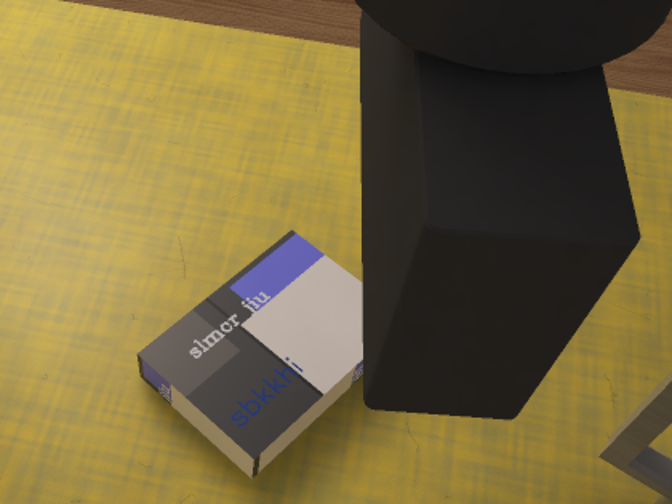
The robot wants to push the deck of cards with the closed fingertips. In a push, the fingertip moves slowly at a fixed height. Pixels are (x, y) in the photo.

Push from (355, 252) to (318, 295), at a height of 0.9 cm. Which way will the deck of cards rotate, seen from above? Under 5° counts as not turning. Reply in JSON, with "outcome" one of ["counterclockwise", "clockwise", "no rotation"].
{"outcome": "no rotation"}
